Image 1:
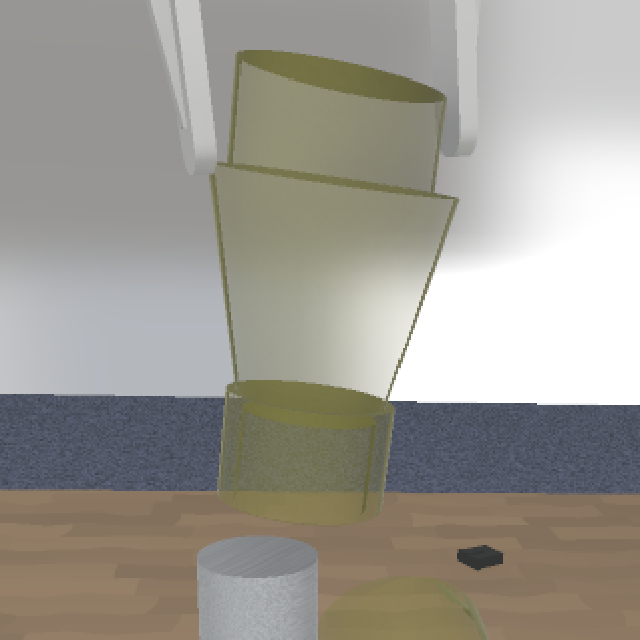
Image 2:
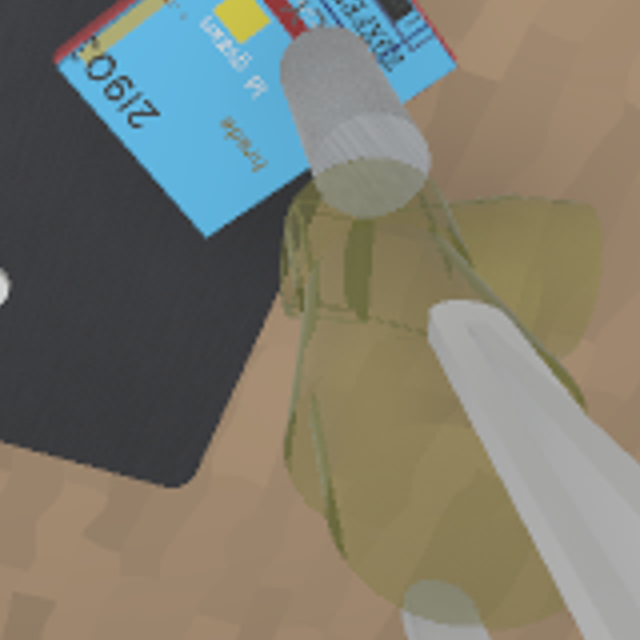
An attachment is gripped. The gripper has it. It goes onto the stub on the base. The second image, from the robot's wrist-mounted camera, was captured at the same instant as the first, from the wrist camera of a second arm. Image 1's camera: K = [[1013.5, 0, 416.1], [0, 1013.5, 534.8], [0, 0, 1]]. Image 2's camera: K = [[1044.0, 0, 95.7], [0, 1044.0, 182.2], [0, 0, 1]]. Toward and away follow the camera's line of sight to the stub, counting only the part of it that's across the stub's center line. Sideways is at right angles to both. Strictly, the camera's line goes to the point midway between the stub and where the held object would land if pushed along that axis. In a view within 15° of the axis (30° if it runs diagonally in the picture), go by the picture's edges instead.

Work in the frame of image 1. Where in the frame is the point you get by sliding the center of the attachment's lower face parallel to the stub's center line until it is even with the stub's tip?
[300, 556]
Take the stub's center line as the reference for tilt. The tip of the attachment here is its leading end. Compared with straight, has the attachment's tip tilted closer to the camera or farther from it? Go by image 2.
Closer to the camera.
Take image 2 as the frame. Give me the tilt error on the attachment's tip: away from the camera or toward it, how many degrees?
Toward the camera, 5°
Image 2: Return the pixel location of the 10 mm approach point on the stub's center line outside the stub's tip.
[380, 185]
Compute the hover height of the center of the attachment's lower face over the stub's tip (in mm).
12 mm
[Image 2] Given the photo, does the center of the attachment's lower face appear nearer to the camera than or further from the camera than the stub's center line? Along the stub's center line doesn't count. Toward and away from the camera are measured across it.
Further
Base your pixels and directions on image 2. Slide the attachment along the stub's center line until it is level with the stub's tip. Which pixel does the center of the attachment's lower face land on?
[355, 200]
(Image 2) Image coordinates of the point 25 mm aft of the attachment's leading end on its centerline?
[387, 297]
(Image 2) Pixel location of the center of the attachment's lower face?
[365, 226]
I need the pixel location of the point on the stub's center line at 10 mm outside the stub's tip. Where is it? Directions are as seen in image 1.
[257, 511]
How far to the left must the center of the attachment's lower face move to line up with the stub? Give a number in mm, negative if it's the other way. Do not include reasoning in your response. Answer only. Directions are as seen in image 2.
-6
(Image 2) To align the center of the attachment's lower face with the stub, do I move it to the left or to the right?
Right
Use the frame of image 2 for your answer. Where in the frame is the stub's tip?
[371, 166]
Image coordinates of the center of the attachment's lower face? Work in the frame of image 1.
[300, 501]
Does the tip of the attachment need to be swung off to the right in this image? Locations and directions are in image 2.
No.
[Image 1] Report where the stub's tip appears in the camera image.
[258, 555]
